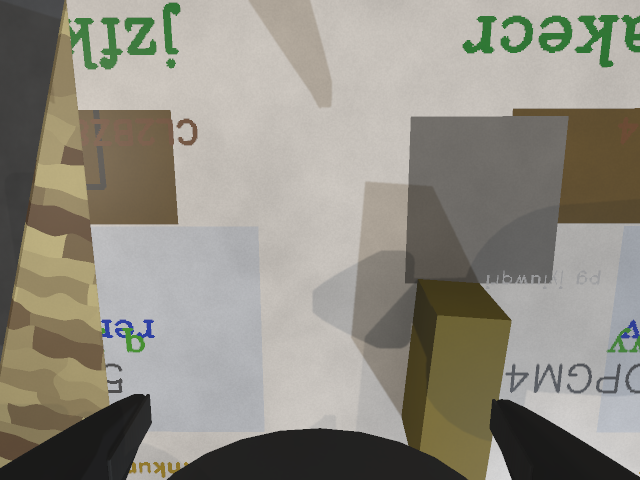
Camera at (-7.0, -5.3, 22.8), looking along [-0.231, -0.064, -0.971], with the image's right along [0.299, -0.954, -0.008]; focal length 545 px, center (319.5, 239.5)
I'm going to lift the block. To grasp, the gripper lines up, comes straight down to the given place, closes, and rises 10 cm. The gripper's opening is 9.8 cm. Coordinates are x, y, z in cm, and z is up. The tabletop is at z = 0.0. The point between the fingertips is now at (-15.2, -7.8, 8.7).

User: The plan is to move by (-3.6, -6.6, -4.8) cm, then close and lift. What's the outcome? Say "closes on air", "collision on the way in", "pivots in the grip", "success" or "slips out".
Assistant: success

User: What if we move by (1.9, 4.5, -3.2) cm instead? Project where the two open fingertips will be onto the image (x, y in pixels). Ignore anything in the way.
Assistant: (60, 270) and (355, 274)

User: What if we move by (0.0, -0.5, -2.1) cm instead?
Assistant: (186, 378) and (486, 382)

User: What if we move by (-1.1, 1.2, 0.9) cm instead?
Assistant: (88, 449) and (443, 454)
